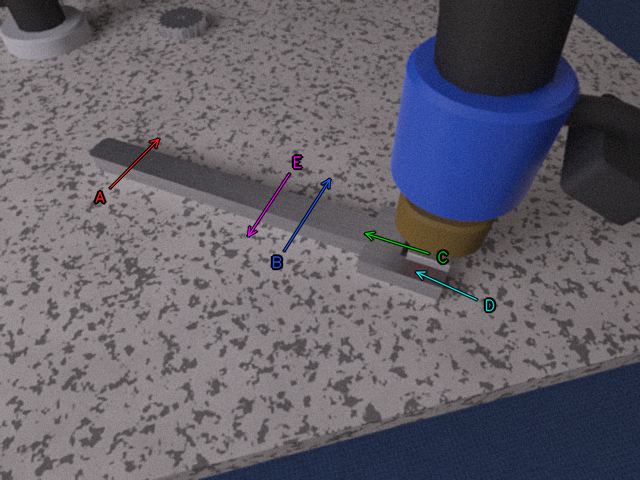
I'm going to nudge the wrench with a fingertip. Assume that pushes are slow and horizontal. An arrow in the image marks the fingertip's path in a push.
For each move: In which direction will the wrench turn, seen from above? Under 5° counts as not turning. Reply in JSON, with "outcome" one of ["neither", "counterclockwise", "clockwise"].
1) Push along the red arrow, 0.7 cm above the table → {"outcome": "clockwise"}
